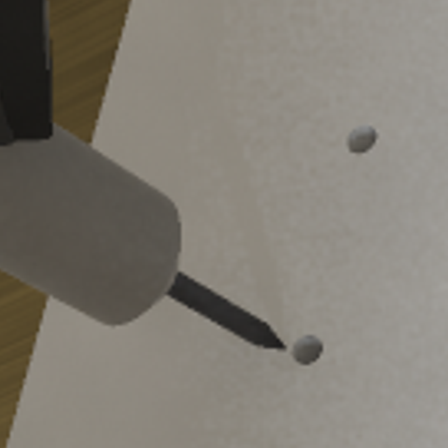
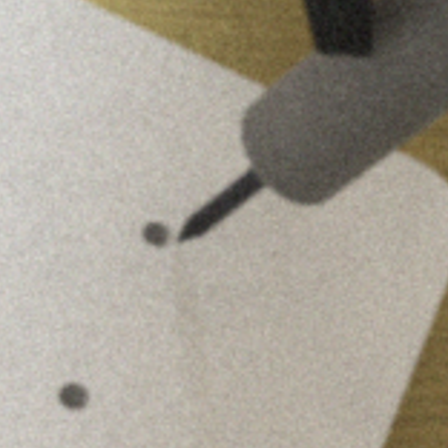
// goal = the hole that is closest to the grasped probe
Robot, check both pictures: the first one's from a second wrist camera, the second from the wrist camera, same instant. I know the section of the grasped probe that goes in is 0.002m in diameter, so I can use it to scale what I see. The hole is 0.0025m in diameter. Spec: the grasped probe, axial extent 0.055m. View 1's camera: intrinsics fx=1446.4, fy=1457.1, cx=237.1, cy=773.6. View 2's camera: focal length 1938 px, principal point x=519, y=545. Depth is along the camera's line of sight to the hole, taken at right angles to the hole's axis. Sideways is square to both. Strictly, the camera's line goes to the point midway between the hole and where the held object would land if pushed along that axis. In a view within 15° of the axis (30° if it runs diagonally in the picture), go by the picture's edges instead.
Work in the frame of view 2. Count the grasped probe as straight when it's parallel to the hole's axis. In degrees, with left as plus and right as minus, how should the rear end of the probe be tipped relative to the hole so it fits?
+21°
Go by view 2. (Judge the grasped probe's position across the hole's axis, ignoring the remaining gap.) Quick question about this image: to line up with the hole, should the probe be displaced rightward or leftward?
It should be displaced leftward.
